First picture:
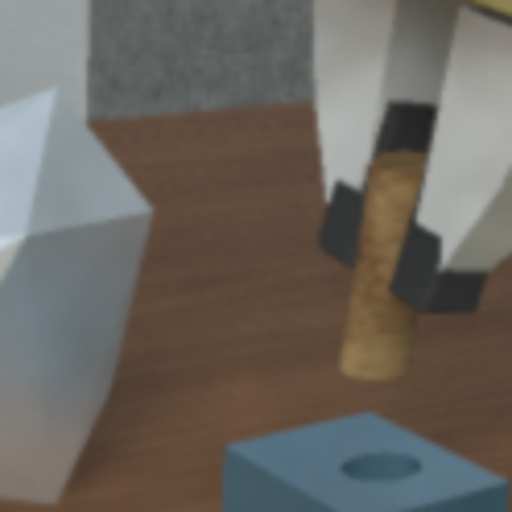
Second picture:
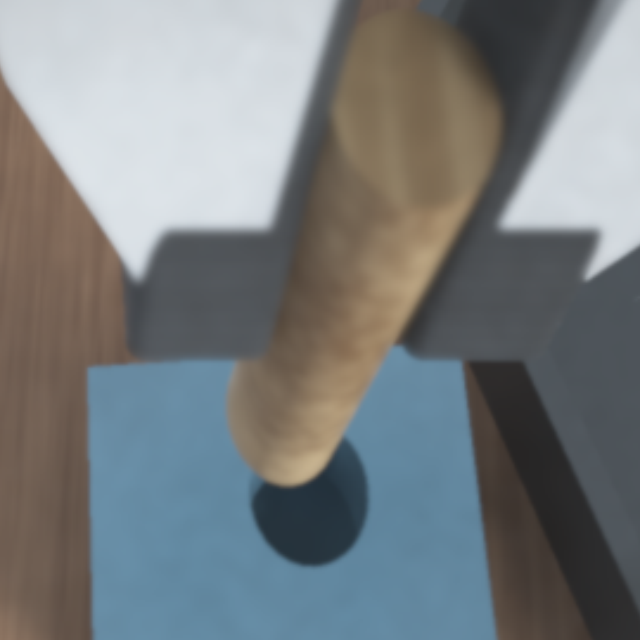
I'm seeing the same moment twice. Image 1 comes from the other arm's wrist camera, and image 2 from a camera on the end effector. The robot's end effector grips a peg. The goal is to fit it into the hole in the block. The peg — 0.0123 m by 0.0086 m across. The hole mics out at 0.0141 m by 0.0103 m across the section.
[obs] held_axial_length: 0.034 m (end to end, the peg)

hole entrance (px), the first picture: (381, 467)
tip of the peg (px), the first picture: (374, 365)
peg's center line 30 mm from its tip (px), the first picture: (403, 188)
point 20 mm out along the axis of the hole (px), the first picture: (389, 347)
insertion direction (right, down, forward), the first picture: [-0.02, 0.97, 0.26]
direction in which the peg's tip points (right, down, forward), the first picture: [-0.09, 0.92, 0.37]
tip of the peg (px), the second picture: (282, 410)
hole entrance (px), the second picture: (308, 491)
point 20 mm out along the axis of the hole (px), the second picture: (329, 382)
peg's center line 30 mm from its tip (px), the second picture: (392, 158)
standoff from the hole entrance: 15.9 mm
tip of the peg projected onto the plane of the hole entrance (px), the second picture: (271, 493)
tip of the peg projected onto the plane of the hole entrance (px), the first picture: (368, 460)
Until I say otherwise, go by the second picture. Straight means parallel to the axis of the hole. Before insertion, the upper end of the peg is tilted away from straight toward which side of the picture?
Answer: Right
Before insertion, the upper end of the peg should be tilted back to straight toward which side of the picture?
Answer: Left
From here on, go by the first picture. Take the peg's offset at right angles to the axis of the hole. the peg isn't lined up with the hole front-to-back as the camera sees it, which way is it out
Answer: back, away from the camera
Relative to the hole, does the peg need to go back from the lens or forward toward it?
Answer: Forward toward the lens, 2.4 mm.
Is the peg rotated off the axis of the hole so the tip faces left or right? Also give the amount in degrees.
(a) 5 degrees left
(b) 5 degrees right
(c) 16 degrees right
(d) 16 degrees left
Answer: a
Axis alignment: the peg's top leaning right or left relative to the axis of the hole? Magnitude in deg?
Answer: right, 5 degrees
